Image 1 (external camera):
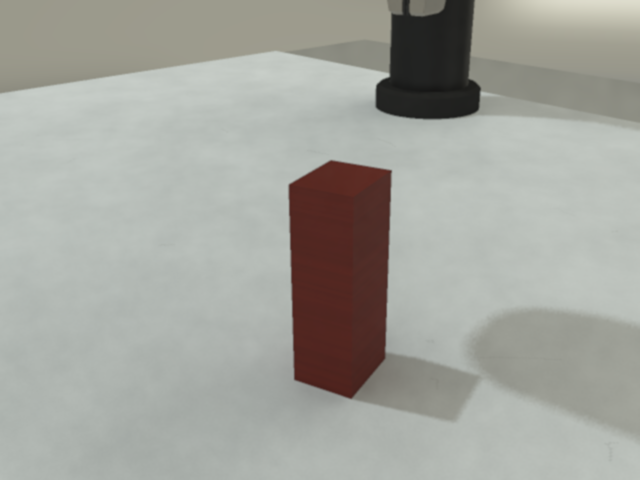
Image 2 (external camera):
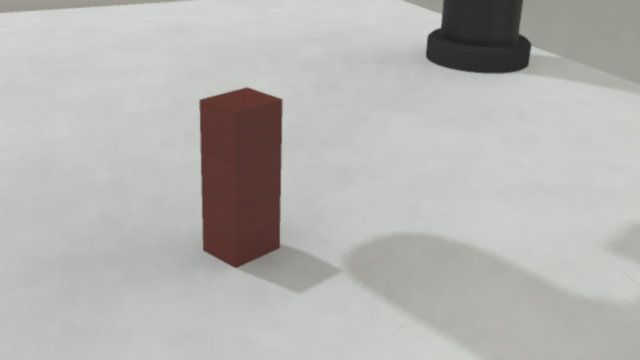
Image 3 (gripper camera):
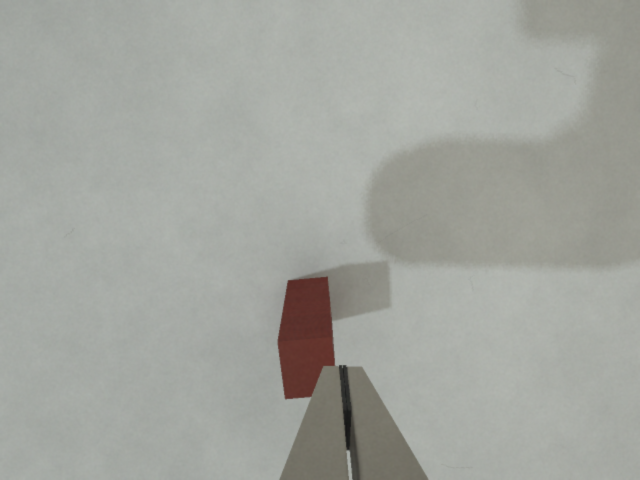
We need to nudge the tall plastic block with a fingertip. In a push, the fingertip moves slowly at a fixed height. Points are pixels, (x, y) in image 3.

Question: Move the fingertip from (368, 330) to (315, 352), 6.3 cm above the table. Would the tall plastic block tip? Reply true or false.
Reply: true

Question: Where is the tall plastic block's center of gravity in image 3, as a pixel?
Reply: (309, 329)
